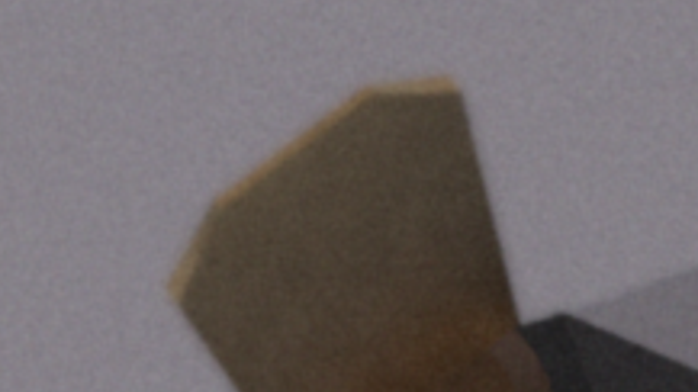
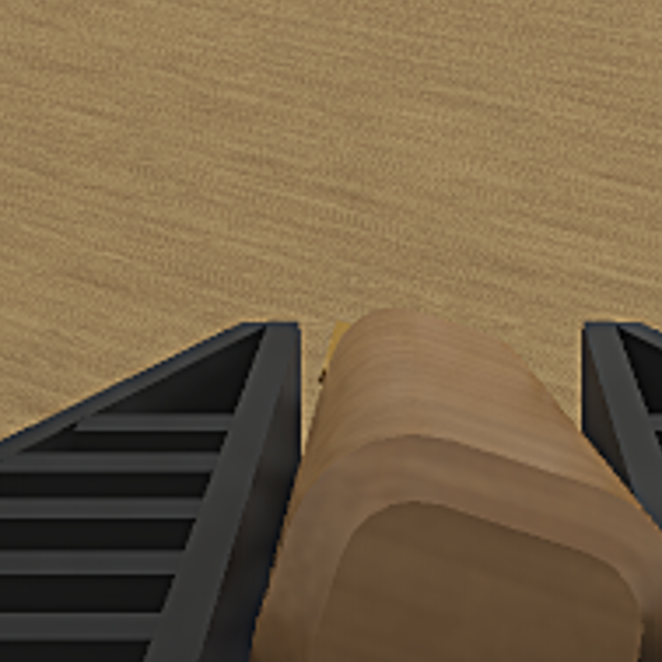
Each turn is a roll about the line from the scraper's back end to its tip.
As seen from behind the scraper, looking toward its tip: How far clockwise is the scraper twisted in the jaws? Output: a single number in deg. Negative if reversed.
18
